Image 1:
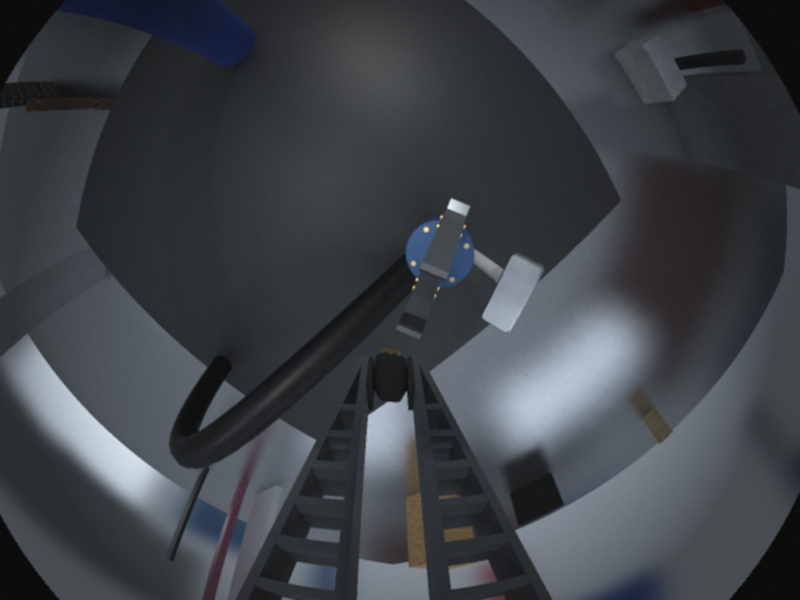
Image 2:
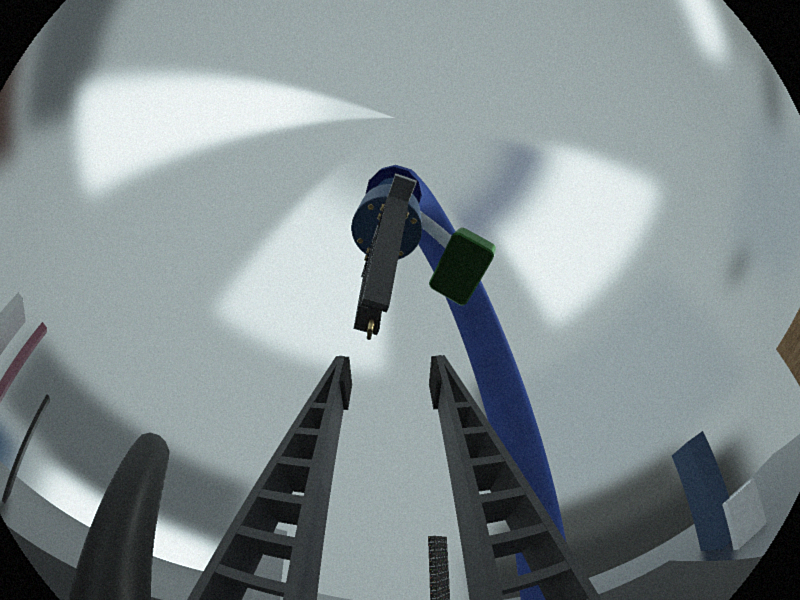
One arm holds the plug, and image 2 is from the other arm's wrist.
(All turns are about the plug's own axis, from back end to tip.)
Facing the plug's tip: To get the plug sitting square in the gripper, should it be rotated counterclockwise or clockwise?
clockwise

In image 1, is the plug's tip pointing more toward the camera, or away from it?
away
